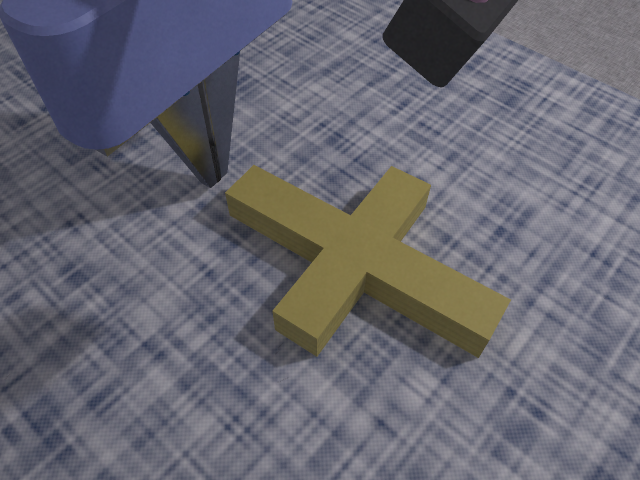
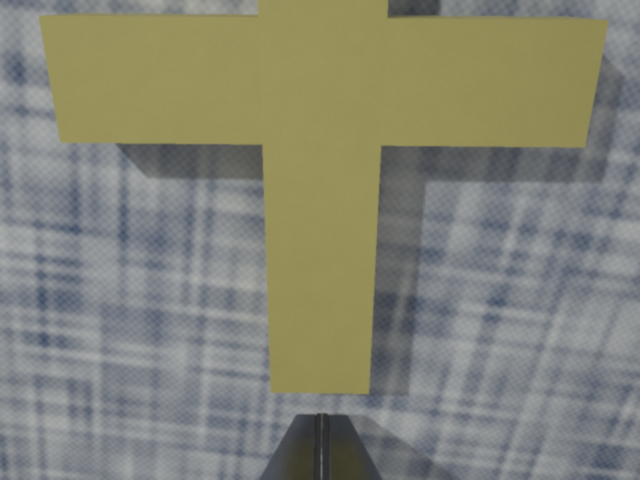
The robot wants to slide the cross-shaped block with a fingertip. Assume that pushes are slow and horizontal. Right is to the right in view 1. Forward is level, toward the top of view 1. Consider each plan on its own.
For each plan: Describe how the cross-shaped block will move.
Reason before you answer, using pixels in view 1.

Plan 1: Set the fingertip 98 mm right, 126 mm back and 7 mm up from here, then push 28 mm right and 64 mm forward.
Center of mass: (357, 253)
Path: (409, 389) to (453, 263)
Looking along the push, its line passes 47 mm right of the center of mass.
Pushing on the right turns it counterclockwise.
Answer: It slides, and turns counterclockwise by about 25° (seen from above).

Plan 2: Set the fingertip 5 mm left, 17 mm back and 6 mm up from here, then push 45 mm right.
Center of mass: (357, 253)
Path: (199, 195) to (283, 195)
Looking along the push, its line passes 35 mm left of the center of mass.
Pushing on the left turns it clockwise.
Answer: It slides, and turns clockwise by about 10° (seen from above).

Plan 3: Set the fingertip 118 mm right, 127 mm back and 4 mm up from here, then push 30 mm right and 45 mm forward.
Center of mass: (357, 253)
Path: (455, 393) to (505, 302)
Looking along the push, its line passes 74 mm right of the center of mass.
Pushing on the right turns it counterclockwise.
Answer: It slides, and turns counterclockwise by about 20° (seen from above).

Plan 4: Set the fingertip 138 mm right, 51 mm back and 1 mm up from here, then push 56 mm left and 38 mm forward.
Center of mass: (357, 253)
Path: (471, 252) to (360, 195)
Looking along the push, its line passes 35 mm right of the center of mass.
Pushing on the right turns it counterclockwise.
Answer: It slides, and turns counterclockwise by about 25° (seen from above).

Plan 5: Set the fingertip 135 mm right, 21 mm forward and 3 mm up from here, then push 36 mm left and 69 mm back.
Center of mass: (357, 253)
Path: (446, 150) to (394, 244)
Looking along the push, its line passes 15 mm left of the center of mass.
Pushing on the left turns it clockwise.
Answer: It slides, and turns clockwise by about 15° (seen from above).

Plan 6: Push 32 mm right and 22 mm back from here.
Center of mass: (357, 253)
Path: (214, 178) to (268, 208)
Looking along the push, its line passes 1 mm right of the center of mass.
That leaves almost no lever to turn it.
Answer: It slides along with almost no turn.

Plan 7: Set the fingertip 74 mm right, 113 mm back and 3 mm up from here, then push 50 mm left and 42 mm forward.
Center of mass: (357, 253)
Path: (351, 364) to (247, 283)
Looking along the push, its line passes 49 mm left of the center of mass.
Pushing on the left turns it clockwise.
Answer: It slides, and turns clockwise by about 35° (seen from above).

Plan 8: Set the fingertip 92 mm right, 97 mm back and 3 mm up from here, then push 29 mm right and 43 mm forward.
Center of mass: (357, 253)
Path: (389, 330) to (440, 254)
Looking along the push, its line passes 36 mm right of the center of mass.
Pushing on the right turns it counterclockwise.
Answer: It slides, and turns counterclockwise by about 30° (seen from above).
